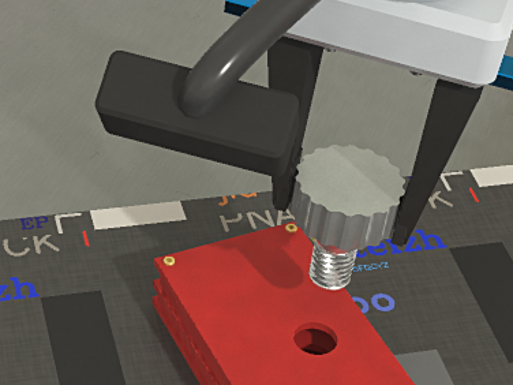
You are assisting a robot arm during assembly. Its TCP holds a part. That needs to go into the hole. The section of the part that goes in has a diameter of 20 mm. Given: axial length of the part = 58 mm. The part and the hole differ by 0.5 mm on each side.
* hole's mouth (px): [315, 338]
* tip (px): [329, 276]
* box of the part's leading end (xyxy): [310, 262, 348, 289]
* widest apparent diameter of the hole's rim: 45 px
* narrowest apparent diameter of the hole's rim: 32 px
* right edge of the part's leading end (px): [348, 280]
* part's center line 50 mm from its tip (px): [347, 193]
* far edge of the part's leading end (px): [331, 263]
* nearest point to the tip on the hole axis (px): [322, 300]
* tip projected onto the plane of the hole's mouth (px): [321, 314]
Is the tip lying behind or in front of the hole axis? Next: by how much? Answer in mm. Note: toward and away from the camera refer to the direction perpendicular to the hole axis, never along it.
behind, 16.6 mm
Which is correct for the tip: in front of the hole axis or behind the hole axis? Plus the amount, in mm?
behind, 16.6 mm
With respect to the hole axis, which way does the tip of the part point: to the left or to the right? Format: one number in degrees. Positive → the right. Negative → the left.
-1
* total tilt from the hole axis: 1 degree
